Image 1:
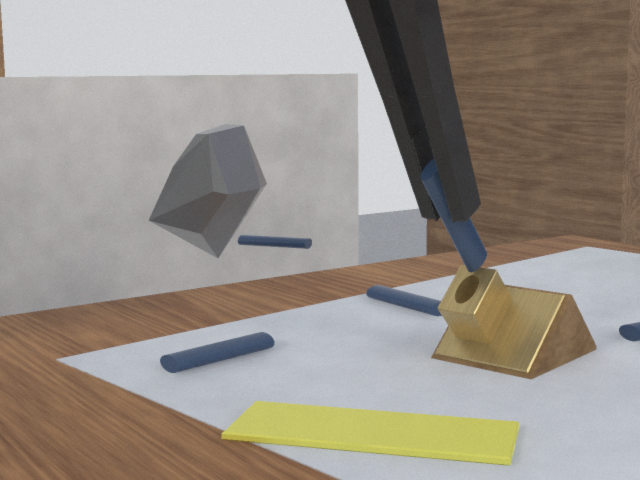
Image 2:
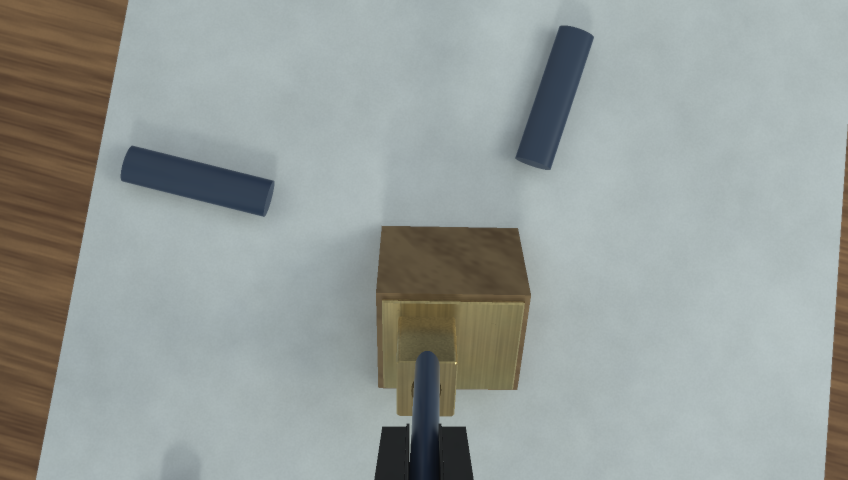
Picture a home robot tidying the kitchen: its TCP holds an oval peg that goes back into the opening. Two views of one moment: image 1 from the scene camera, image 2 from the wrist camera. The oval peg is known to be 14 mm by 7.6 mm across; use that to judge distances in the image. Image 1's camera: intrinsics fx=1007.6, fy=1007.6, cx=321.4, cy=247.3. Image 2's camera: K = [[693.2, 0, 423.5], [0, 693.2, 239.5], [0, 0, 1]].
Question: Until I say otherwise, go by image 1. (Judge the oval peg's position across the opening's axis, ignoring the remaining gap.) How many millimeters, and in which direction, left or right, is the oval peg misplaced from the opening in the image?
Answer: 10 mm, right
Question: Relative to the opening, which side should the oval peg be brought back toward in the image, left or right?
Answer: Left
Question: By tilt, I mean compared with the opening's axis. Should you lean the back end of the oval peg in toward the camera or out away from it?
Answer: toward
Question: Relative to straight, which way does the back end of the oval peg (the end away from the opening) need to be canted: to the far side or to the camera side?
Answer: Camera side
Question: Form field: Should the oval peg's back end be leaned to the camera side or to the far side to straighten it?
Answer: The back end should be leaned 4° to the camera side.
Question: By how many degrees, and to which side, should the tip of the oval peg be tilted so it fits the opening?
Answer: 2° to the right
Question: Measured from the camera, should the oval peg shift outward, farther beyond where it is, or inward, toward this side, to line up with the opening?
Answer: Inward
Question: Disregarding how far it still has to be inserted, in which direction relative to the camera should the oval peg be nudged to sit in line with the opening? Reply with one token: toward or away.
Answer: toward
